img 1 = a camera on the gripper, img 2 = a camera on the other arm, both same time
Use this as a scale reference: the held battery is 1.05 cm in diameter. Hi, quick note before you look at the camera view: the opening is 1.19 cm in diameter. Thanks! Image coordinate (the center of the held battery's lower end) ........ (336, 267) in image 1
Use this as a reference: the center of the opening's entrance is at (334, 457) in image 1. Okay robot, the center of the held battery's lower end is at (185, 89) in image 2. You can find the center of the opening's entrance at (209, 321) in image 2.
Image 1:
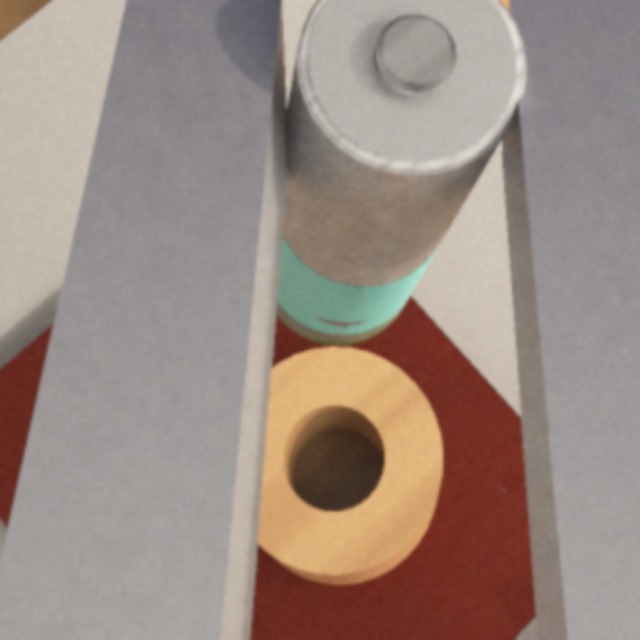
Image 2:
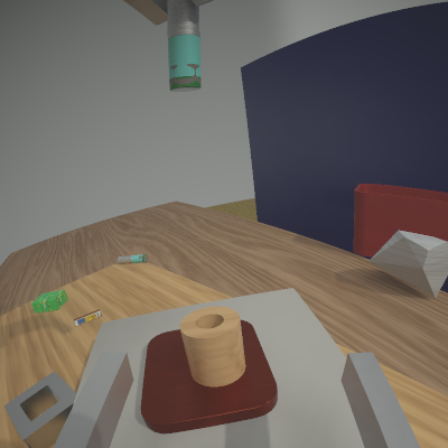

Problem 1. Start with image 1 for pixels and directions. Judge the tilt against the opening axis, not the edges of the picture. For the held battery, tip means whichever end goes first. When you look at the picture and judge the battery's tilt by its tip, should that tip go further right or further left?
The tip should go further right.
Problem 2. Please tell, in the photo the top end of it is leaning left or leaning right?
right
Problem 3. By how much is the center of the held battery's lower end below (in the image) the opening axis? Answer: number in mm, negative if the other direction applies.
-3
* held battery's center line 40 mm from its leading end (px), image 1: (403, 87)
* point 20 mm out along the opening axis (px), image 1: (328, 436)
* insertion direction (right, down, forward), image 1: [0.01, 0.41, 0.91]
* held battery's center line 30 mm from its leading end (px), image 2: (183, 13)
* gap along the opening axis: 90 mm
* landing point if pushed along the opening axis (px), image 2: (219, 319)
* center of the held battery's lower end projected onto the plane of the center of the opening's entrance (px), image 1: (360, 432)
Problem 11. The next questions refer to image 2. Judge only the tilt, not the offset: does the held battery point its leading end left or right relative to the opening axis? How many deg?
left, 5°
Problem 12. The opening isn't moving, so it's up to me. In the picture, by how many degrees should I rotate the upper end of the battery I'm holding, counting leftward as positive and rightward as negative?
5°
